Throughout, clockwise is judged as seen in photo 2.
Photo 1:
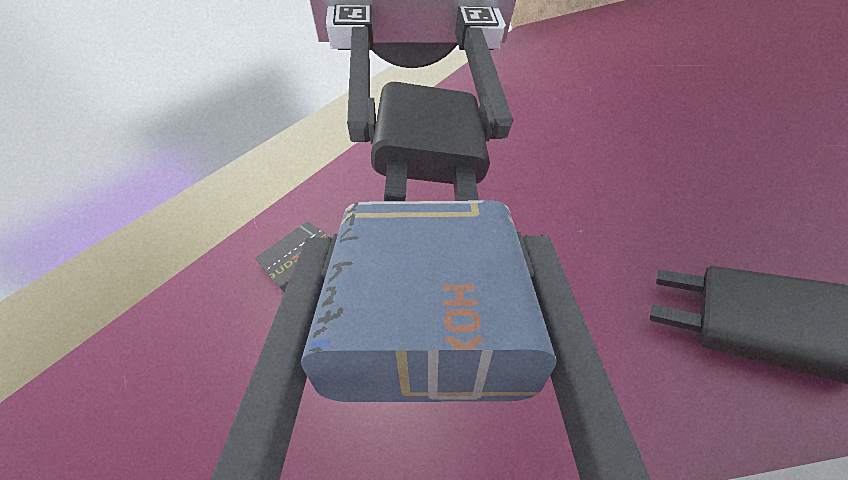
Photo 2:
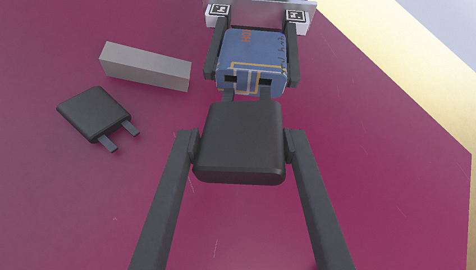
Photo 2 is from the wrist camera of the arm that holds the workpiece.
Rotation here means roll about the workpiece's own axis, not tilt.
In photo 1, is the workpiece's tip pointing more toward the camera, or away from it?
toward
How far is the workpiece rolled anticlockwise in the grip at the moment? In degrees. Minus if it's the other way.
7
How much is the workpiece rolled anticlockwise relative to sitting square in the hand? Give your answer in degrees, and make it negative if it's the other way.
7
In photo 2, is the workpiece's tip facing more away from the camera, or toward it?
away
